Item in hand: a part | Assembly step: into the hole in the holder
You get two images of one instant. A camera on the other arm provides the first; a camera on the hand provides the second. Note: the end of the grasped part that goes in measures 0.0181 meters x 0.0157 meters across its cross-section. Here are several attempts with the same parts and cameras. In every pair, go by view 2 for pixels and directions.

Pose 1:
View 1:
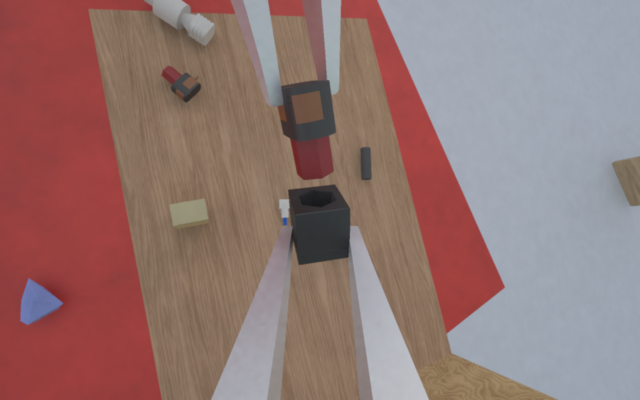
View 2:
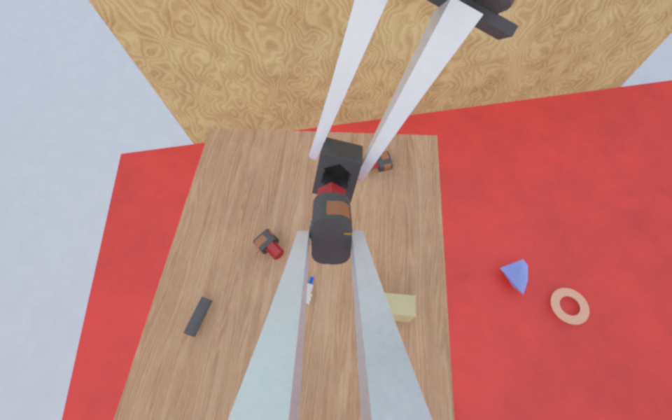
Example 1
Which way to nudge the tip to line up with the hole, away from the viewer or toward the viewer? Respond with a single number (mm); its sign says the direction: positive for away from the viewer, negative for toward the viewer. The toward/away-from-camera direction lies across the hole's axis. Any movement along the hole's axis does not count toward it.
-5.9
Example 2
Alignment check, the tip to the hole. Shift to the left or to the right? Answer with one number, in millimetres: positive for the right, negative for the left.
1.1
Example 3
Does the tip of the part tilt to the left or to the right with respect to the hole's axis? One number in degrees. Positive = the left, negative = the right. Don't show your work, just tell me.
6.3
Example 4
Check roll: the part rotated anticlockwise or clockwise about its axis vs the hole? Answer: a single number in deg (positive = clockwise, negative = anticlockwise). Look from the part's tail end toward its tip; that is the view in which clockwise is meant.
-10.5
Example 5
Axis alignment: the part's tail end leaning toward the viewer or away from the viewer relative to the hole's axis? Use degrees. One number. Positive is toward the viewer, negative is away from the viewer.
-3.7
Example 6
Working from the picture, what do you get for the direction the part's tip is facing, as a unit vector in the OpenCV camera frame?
[-0.01, -0.60, 0.80]

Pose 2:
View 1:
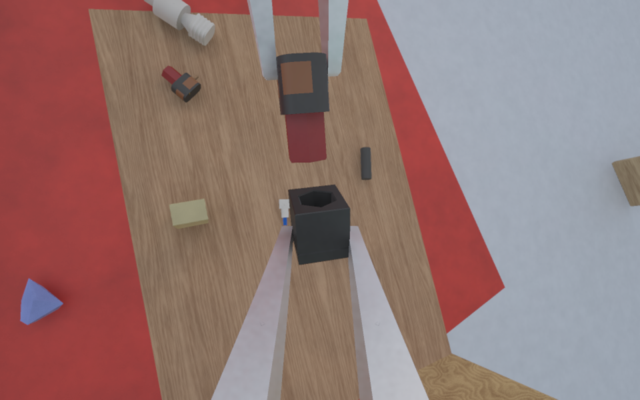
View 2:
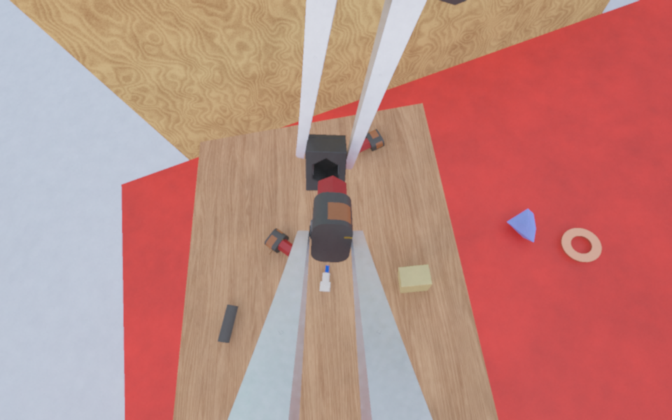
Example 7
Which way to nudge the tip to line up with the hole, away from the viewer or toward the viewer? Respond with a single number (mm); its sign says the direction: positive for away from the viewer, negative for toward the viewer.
1.2
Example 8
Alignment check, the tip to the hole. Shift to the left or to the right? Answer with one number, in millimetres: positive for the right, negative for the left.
-3.8
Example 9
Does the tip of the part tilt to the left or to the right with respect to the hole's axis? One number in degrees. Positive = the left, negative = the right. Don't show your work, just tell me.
0.0
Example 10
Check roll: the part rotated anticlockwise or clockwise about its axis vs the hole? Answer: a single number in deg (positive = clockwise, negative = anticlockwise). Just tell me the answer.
2.1
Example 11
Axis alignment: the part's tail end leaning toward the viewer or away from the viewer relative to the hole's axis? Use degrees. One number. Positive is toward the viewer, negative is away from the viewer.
-10.9
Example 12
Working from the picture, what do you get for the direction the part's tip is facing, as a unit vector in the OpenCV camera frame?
[0.00, -0.72, 0.70]

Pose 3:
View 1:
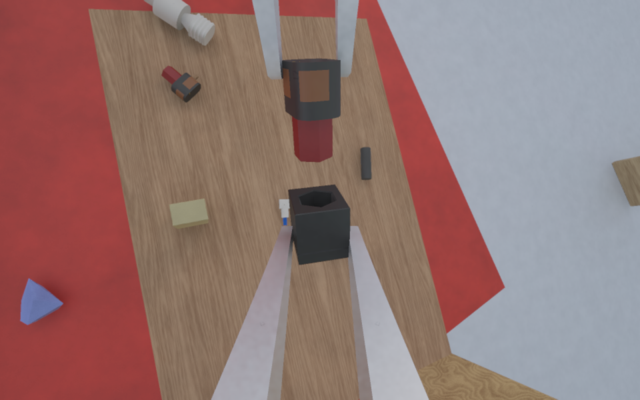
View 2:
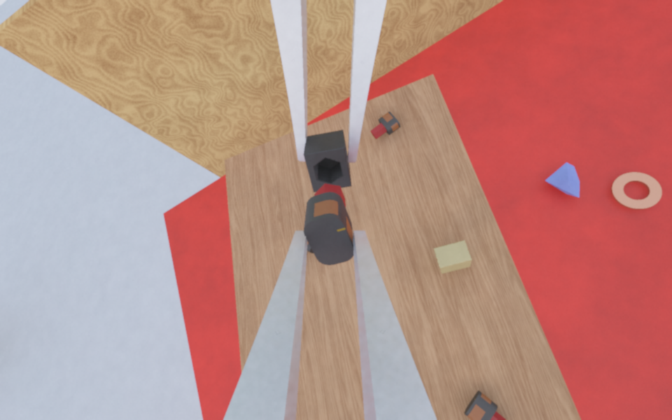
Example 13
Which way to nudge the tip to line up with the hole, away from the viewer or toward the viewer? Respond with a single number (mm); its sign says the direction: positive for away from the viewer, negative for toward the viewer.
-5.3
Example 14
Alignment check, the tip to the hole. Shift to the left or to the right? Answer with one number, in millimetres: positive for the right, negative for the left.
-1.0
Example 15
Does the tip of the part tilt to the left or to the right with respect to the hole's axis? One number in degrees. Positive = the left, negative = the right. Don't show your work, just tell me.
-0.2
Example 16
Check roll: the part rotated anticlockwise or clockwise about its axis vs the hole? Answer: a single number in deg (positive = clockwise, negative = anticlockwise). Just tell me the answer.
-8.2
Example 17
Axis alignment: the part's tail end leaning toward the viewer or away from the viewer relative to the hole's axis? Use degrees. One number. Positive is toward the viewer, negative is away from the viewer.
0.8
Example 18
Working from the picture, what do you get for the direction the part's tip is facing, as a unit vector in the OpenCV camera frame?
[-0.01, -0.58, 0.81]

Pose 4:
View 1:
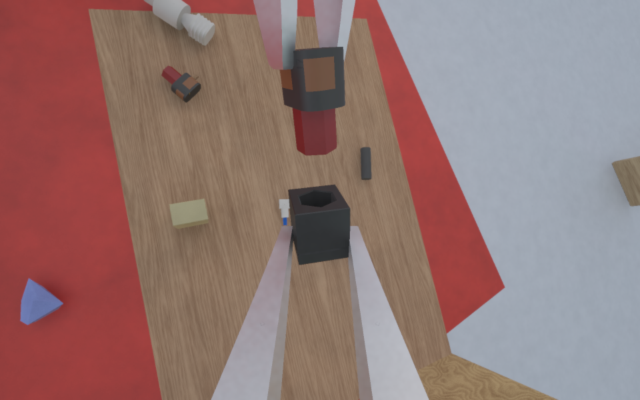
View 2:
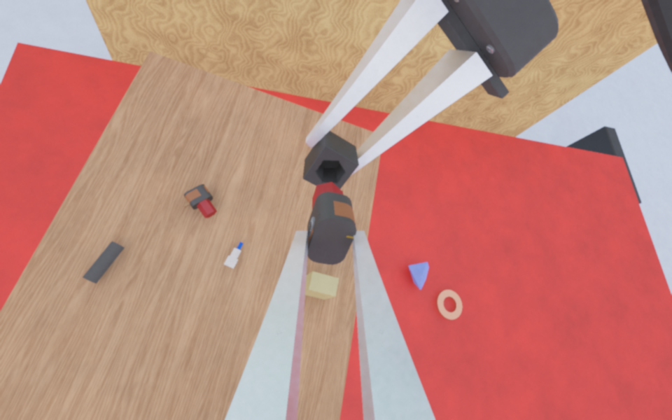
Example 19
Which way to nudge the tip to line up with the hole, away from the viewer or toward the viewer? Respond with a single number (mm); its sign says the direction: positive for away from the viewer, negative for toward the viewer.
-1.0
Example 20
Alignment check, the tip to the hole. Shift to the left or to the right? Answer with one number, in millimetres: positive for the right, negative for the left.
2.1
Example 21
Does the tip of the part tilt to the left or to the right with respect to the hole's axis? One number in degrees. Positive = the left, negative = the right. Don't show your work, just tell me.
2.3
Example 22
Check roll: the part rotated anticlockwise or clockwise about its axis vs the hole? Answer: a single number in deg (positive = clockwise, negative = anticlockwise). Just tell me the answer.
-15.9
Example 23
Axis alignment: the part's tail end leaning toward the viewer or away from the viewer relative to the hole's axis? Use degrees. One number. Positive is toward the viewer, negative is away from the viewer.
-0.9
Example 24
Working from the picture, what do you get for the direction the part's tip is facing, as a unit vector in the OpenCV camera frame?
[-0.07, -0.61, 0.79]

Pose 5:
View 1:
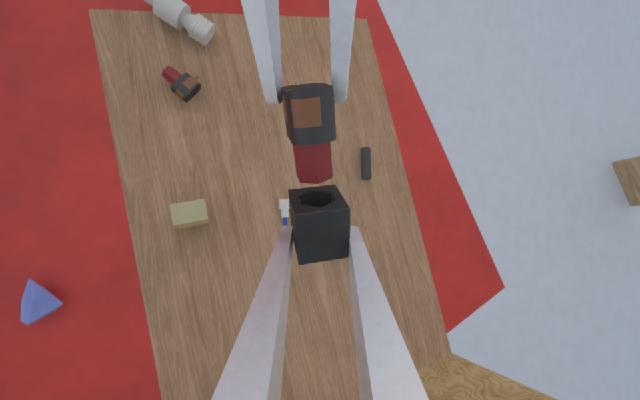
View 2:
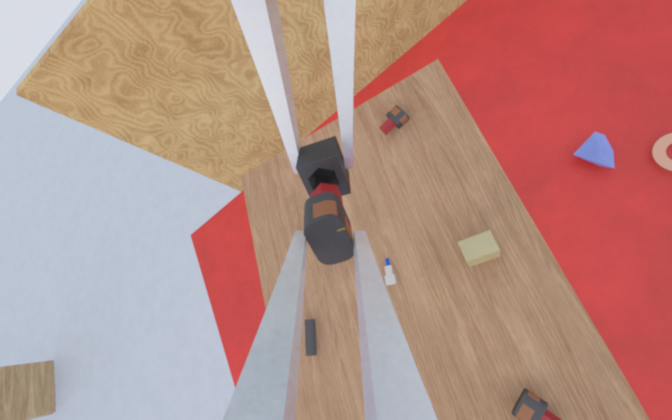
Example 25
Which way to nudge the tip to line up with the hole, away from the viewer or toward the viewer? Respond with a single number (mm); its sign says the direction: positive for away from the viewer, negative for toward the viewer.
-3.5
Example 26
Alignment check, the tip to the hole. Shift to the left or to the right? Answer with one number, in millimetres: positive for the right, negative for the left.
-1.6
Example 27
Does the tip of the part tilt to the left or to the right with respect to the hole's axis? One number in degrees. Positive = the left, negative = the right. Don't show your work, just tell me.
3.0
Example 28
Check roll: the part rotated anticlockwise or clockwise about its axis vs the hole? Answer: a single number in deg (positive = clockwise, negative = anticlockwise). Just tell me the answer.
-1.0
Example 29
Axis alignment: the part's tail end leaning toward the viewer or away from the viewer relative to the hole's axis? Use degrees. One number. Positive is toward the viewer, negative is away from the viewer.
-0.3
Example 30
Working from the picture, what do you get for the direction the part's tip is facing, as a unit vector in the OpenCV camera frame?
[-0.07, -0.60, 0.80]
